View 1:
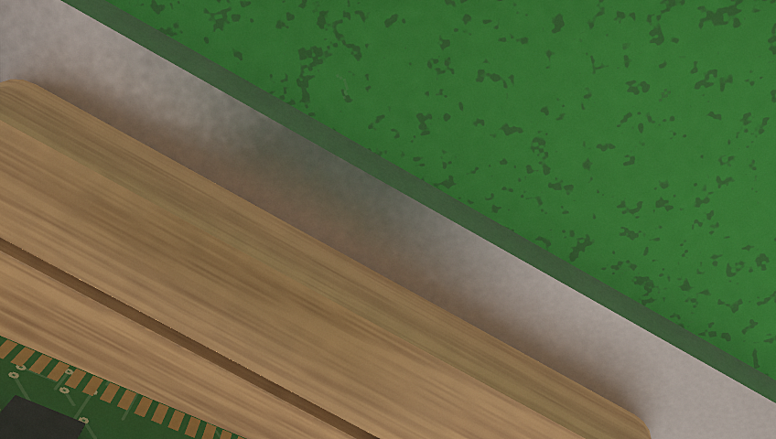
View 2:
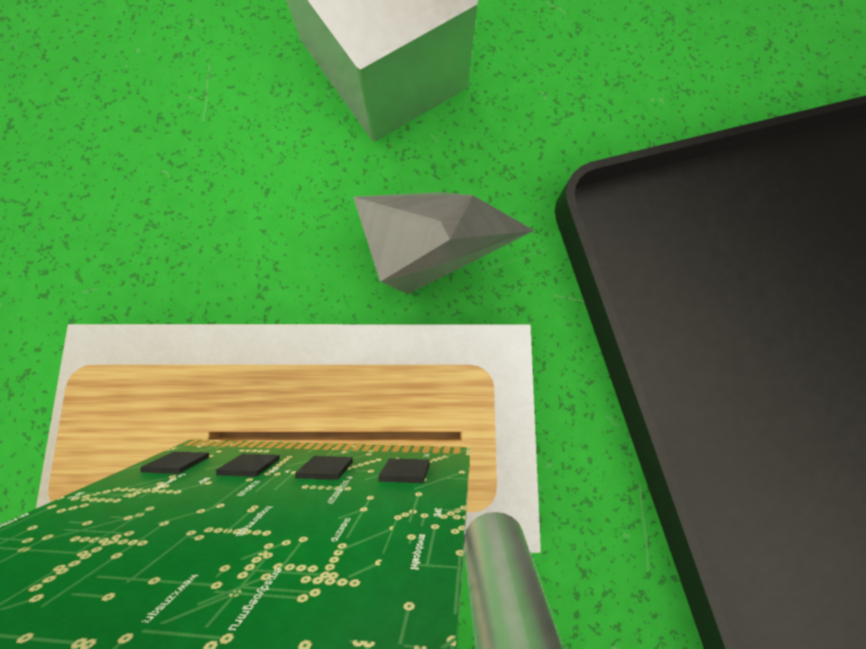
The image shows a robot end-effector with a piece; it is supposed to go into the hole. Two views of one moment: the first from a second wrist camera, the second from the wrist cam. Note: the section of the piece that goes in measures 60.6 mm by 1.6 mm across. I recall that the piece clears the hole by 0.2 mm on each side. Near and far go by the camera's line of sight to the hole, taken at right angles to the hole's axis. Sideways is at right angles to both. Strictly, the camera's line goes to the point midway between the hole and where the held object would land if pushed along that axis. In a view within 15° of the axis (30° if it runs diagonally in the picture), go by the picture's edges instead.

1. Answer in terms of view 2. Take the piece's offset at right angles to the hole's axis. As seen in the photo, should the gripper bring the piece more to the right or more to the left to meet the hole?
It should bring it more to the left.

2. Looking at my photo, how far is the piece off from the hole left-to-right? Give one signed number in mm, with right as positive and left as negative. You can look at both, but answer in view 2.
+0.9 mm

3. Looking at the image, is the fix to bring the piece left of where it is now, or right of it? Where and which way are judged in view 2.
The fix is to bring it left.

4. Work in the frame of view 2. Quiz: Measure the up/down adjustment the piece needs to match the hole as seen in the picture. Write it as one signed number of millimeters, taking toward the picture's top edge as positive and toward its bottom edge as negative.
+1.1 mm

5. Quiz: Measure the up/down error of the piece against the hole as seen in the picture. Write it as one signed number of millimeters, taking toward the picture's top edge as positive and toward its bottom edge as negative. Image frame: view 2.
-1.1 mm

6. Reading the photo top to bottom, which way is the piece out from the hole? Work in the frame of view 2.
Toward the bottom

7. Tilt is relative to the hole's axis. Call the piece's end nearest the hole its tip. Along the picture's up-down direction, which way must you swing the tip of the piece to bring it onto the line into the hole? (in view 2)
Downward

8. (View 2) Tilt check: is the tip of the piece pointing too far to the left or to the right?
right

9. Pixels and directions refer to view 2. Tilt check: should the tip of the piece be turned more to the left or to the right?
left
